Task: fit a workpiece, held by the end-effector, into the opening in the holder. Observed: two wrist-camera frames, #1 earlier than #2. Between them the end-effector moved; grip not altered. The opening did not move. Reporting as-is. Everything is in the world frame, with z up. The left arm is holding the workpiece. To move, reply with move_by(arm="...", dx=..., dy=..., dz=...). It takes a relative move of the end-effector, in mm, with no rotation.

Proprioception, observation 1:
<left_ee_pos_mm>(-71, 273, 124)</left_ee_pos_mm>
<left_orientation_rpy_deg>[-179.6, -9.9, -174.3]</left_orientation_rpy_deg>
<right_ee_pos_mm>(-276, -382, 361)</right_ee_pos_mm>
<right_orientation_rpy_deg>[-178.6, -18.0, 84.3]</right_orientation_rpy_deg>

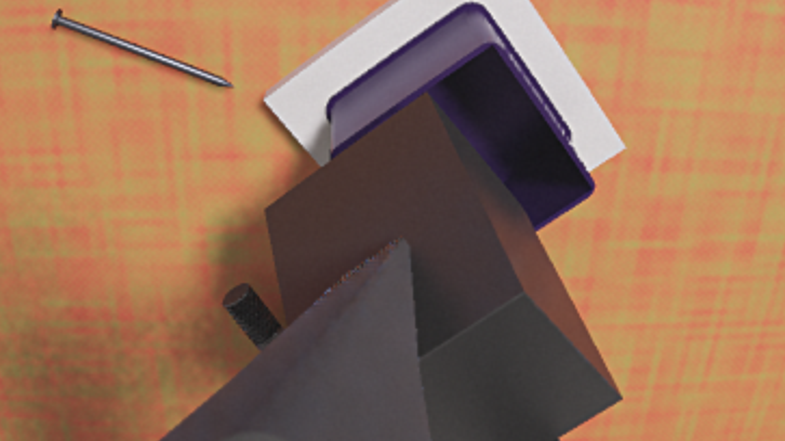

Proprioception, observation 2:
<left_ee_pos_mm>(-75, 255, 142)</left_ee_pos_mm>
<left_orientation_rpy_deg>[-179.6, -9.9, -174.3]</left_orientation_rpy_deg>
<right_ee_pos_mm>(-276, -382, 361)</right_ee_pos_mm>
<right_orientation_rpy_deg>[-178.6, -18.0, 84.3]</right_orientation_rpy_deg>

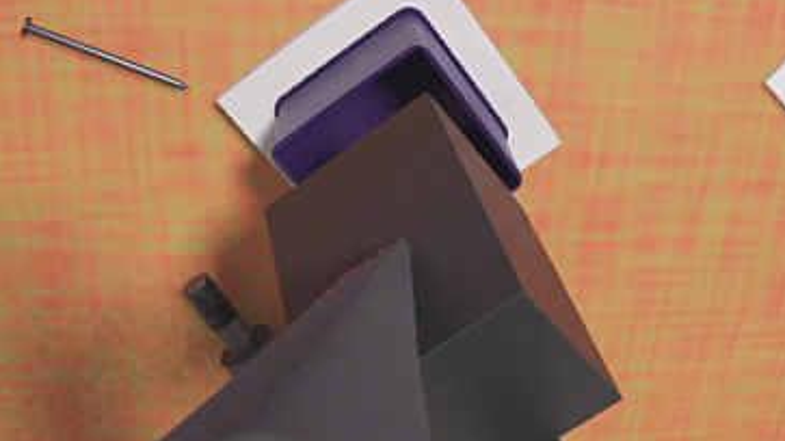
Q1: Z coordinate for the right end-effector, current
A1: 361 mm
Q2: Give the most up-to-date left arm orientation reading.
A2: [-179.6, -9.9, -174.3]
